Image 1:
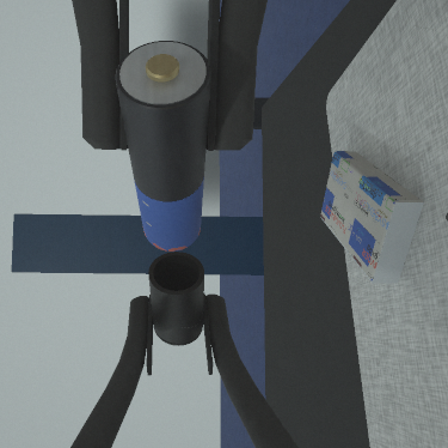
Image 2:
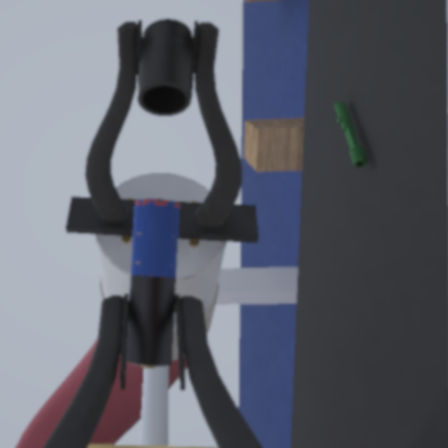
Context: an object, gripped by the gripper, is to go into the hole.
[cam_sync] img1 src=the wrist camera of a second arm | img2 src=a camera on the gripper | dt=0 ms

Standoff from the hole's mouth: 32 mm
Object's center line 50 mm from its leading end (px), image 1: [162, 71]
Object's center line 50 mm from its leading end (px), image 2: [148, 362]
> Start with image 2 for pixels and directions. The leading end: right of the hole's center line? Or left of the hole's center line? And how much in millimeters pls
0 mm
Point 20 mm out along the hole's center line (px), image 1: [174, 226]
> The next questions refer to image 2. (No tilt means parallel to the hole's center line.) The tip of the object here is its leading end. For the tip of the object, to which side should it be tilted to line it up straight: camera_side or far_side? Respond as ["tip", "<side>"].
["tip", "far_side"]
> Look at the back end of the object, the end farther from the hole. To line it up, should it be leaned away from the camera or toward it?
Toward it
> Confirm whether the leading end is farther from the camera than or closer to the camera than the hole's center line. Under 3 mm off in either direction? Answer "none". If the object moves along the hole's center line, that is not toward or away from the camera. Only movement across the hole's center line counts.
Farther
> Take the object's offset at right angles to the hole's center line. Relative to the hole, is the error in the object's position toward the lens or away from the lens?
Away from the lens
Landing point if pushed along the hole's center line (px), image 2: [161, 121]
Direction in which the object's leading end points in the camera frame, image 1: [0.08, 0.49, 0.87]
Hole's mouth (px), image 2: [164, 100]
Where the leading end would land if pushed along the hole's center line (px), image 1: [175, 303]
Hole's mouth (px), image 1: [176, 272]
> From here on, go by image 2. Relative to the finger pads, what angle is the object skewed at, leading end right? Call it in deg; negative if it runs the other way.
3.6
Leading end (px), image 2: [157, 201]
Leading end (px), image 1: [171, 225]
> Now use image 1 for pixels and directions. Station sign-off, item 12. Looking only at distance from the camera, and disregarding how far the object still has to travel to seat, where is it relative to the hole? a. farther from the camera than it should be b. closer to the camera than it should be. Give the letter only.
b
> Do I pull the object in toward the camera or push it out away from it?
Push it out away from the camera, 12 mm.
